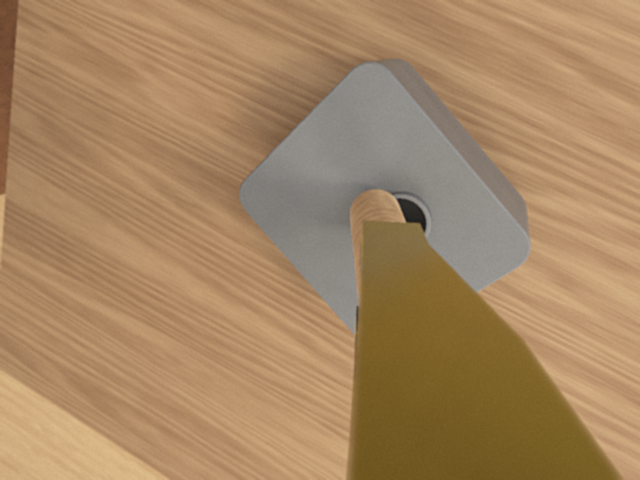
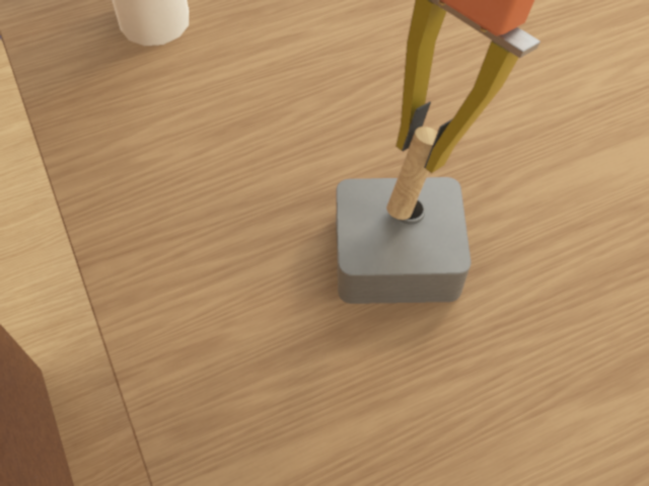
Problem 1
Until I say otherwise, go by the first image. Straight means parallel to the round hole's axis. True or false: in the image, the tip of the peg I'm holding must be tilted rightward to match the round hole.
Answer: True
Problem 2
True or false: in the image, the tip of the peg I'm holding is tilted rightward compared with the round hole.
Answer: False
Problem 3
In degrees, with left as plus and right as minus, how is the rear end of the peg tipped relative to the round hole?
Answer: -19°
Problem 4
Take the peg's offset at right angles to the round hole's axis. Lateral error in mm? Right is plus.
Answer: -10 mm
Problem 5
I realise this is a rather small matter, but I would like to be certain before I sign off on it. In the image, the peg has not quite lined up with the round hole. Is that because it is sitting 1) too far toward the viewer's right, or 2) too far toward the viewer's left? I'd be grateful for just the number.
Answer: 2
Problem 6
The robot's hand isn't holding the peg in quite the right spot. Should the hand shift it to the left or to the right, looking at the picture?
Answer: It should shift it to the right.
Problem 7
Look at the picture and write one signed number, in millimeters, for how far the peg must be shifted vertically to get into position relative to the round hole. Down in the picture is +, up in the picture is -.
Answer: +4 mm
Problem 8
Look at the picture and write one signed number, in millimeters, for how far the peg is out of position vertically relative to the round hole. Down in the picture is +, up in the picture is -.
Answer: -4 mm
